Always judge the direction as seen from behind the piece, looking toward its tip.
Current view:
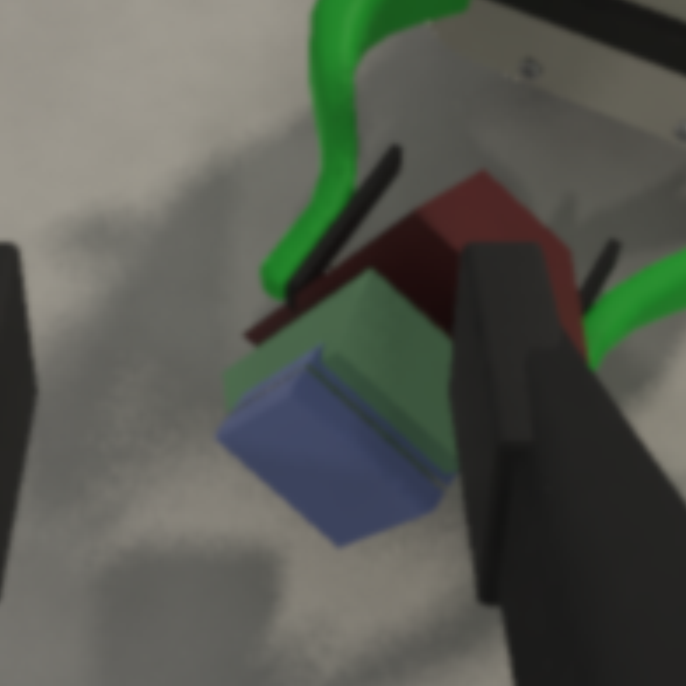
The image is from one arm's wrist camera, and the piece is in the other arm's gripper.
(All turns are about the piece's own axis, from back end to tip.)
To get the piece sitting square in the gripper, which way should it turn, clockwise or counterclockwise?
clockwise
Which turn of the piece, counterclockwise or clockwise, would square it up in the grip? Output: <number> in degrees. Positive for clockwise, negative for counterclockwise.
30
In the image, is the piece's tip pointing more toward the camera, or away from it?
toward
